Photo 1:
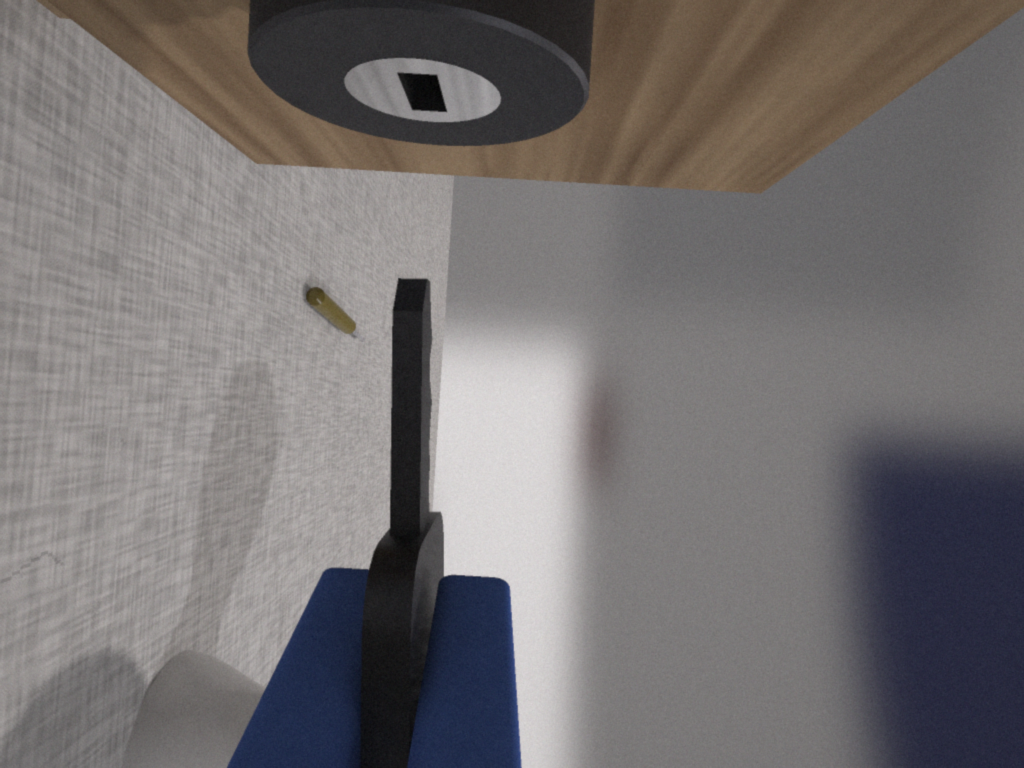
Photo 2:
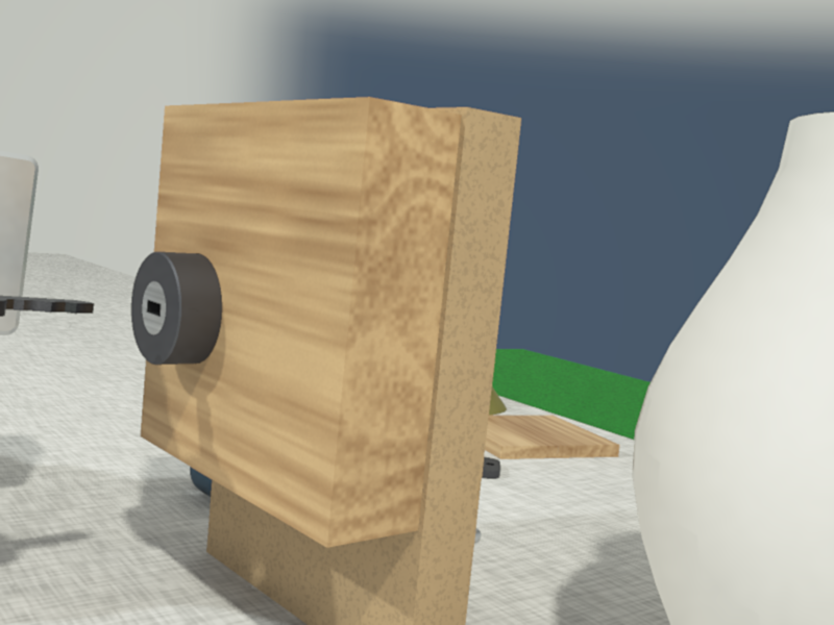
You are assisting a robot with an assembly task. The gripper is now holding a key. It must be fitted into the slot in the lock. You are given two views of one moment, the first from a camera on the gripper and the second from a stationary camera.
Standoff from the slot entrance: 15.8 mm

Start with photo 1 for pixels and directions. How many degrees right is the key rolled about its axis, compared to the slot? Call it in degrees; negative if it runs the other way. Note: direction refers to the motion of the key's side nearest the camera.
0
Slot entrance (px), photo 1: (423, 93)

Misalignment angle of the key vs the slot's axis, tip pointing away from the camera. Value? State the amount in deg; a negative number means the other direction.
1
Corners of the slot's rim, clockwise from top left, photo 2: (147, 299), (161, 303), (160, 316), (146, 312)
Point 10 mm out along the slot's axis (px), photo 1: (417, 211)
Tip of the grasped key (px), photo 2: (92, 307)
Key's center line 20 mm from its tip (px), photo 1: (411, 509)
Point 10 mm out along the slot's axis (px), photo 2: (114, 307)

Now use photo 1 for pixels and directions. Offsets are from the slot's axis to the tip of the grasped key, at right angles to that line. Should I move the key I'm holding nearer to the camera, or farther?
I should move it nearer.
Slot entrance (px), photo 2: (153, 308)
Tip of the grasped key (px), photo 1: (414, 280)
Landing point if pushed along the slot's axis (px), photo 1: (425, 96)
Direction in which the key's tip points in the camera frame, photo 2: [0.76, 0.06, 0.64]
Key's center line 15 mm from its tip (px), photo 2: (26, 304)

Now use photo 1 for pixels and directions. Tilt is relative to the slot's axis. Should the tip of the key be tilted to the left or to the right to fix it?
The tip should be tilted to the right.

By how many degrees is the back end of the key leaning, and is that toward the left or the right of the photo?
2°, toward the right.
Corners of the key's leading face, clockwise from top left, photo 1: (398, 278), (427, 278), (430, 281), (402, 281)
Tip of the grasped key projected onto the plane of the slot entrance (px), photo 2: (155, 308)

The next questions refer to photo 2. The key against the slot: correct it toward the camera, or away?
away

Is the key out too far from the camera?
No

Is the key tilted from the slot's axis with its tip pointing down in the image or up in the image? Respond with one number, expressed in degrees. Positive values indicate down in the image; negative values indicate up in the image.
3
